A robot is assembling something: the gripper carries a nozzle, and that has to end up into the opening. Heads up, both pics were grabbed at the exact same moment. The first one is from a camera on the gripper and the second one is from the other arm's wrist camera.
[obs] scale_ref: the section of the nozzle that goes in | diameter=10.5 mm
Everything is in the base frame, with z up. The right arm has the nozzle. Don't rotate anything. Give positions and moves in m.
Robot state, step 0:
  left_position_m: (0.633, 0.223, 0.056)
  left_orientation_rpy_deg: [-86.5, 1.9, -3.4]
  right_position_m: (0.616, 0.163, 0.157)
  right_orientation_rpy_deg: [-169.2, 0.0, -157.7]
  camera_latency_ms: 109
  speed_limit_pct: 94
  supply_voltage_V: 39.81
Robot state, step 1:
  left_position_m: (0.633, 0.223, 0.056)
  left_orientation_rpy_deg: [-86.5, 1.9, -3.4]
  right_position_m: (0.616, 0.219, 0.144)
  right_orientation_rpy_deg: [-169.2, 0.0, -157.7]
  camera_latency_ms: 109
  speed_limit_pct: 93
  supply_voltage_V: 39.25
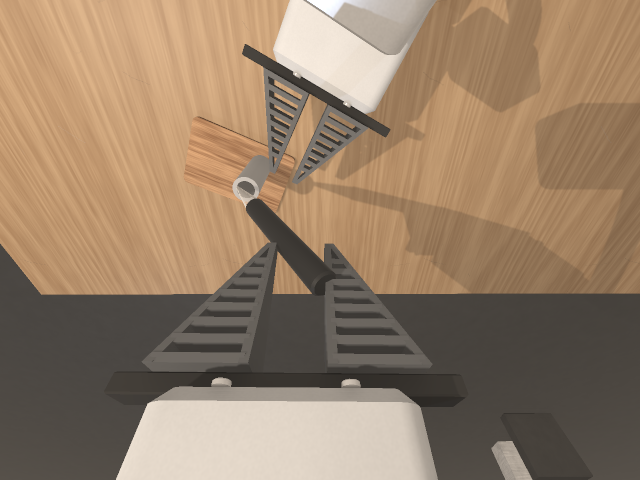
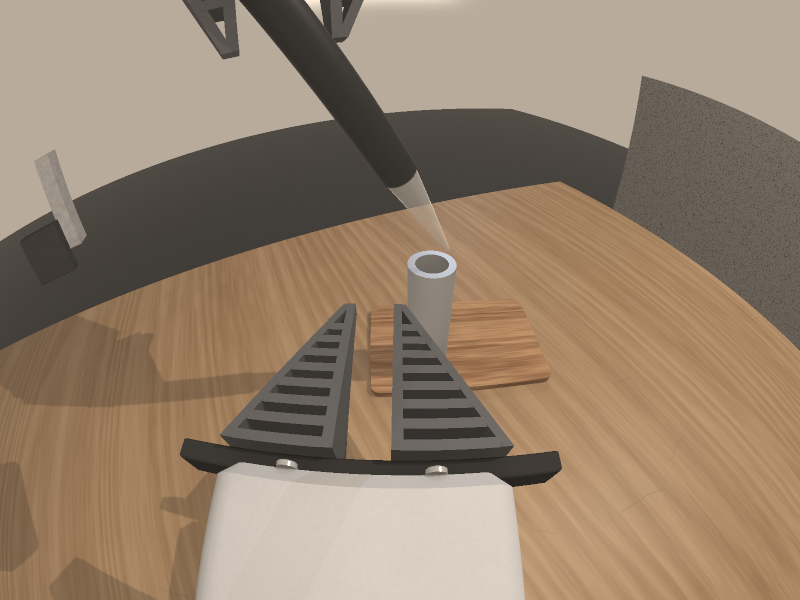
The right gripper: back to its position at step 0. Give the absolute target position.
(0.616, 0.163, 0.157)

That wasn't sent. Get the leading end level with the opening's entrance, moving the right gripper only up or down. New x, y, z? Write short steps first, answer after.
Now at (0.616, 0.219, 0.144)
Move by (0.000, 0.000, -0.009)
x: 0.616 + 0.000 = 0.616
y: 0.219 + 0.000 = 0.219
z: 0.144 - 0.009 = 0.135
Answer: (0.616, 0.219, 0.135)

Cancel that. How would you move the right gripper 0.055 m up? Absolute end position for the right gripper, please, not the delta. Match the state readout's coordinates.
(0.616, 0.219, 0.199)
